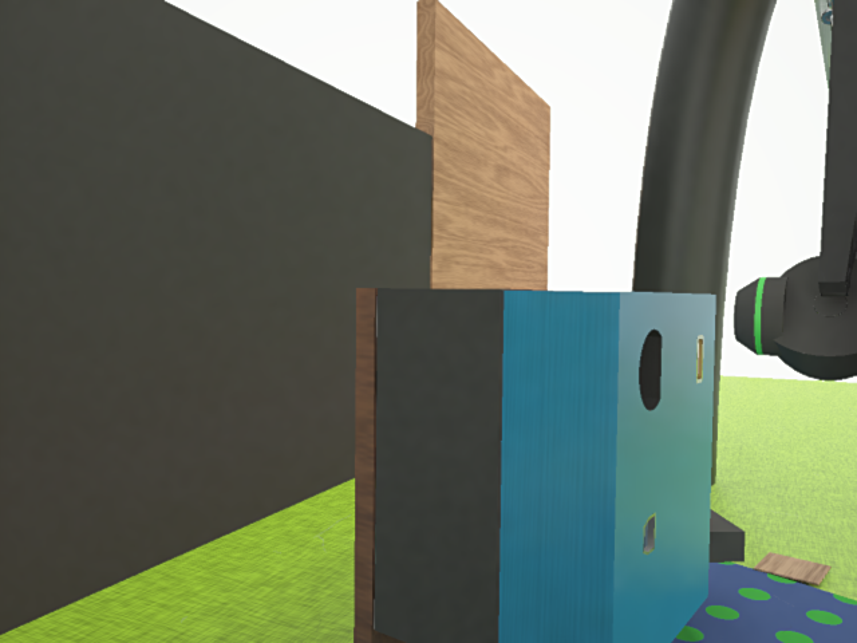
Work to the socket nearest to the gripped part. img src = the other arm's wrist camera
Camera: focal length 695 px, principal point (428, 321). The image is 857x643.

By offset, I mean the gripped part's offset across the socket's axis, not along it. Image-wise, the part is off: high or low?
High
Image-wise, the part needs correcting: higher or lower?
Lower
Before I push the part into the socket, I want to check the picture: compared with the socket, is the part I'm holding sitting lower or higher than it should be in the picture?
higher
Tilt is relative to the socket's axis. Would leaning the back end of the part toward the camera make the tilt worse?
No
